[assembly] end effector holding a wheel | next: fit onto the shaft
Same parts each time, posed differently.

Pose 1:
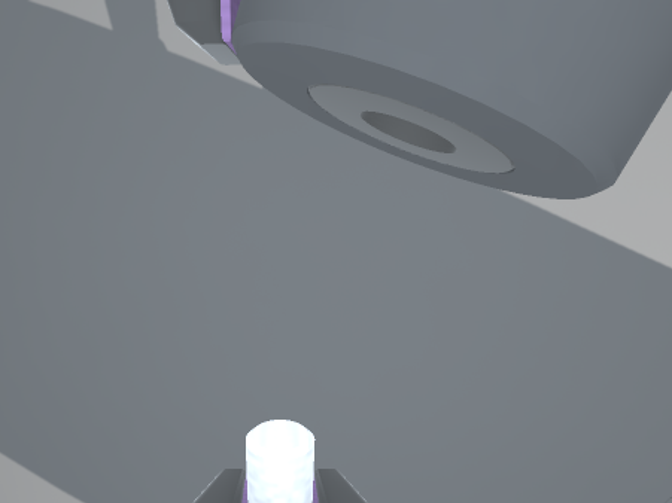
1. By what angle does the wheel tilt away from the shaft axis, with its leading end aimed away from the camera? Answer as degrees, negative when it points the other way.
-3
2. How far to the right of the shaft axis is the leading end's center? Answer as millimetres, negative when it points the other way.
11.2
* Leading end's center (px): [407, 133]
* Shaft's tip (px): [280, 433]
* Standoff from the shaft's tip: 31.8 mm

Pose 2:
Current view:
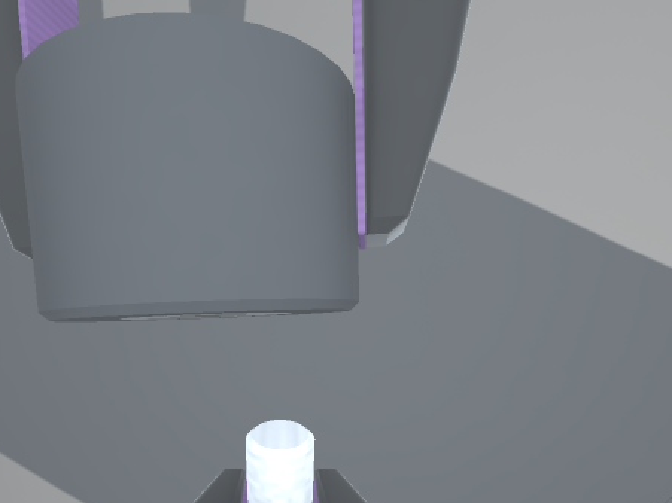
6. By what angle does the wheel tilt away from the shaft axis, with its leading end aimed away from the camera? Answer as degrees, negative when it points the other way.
-18
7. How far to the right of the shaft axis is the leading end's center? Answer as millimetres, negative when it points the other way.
-7.7
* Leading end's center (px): [208, 316]
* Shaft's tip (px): [280, 433]
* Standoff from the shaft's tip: 14.6 mm

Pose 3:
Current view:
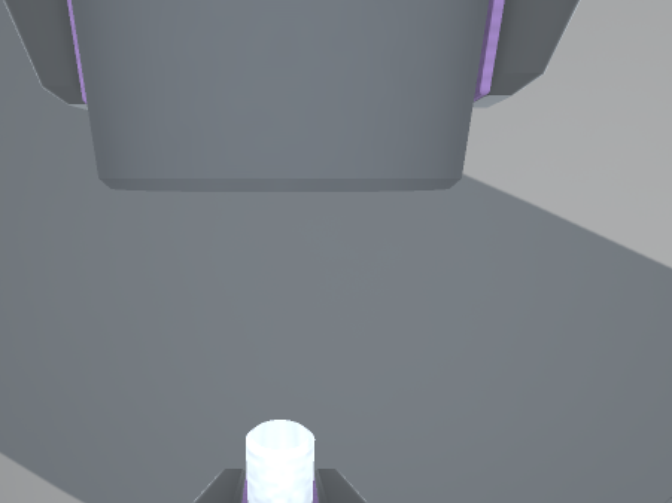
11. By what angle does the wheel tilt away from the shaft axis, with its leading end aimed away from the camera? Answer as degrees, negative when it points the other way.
0
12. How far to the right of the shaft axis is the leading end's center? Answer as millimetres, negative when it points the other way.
0.0
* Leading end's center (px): [280, 187]
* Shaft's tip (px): [280, 433]
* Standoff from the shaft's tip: 27.5 mm

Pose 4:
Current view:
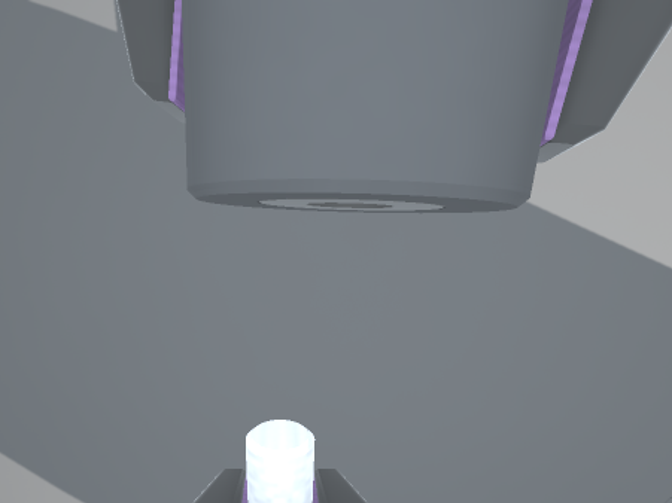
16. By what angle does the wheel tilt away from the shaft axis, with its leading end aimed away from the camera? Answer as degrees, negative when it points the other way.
-6
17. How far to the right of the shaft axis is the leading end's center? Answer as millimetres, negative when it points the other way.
6.8
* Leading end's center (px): [349, 205]
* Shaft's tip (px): [280, 433]
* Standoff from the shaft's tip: 25.7 mm

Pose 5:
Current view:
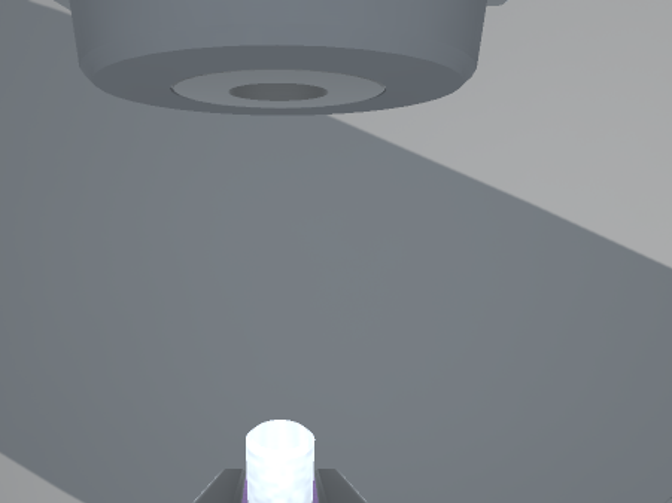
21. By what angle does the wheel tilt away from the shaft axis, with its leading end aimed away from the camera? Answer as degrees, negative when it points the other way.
0
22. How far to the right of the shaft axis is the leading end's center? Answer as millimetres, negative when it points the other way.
-0.2
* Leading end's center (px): [278, 92]
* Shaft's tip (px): [280, 433]
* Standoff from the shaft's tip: 35.1 mm

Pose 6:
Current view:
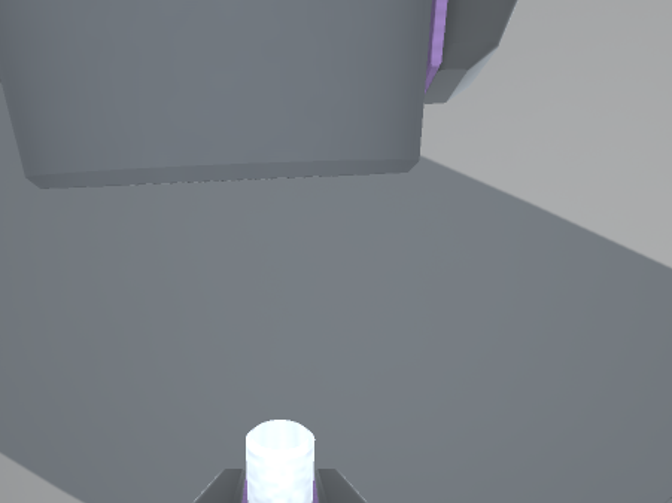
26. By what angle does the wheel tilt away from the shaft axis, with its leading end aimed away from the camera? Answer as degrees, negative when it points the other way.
0
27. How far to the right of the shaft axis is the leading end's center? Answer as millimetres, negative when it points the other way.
-4.6
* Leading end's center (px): [230, 180]
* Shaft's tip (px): [280, 433]
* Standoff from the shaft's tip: 28.1 mm

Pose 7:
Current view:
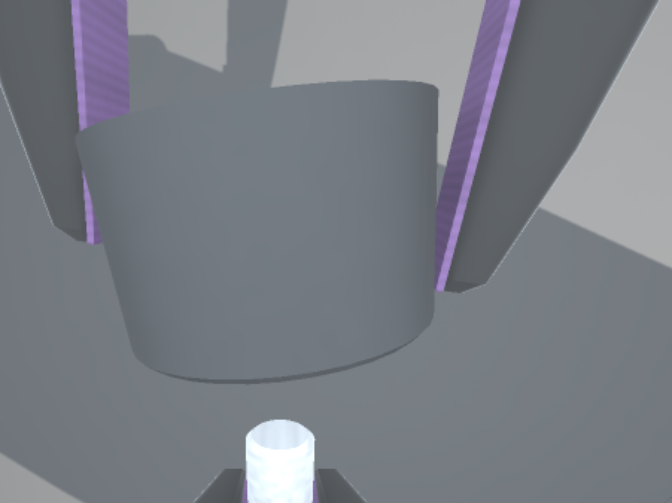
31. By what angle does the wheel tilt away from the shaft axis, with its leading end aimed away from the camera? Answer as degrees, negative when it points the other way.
0
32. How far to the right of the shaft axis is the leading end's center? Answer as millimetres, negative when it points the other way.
0.1
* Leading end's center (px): [281, 324]
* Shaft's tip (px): [280, 433]
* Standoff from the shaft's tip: 13.3 mm

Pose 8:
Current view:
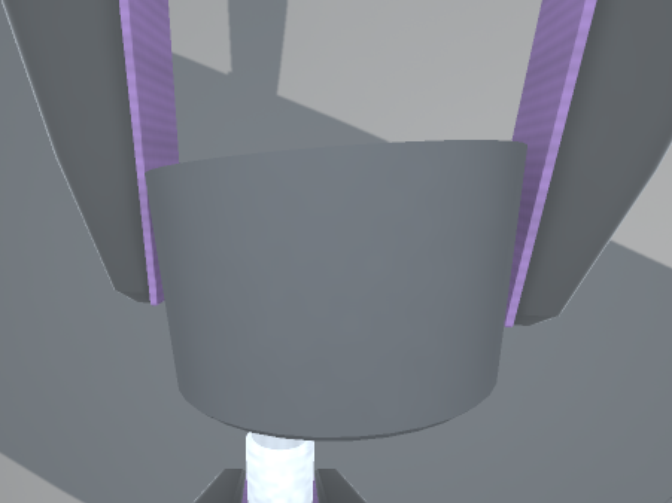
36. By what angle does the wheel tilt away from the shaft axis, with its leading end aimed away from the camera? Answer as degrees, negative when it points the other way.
-2
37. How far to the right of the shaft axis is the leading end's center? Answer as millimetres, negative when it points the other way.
5.5
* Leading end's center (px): [330, 368]
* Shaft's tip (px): [280, 433]
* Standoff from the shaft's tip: 9.6 mm
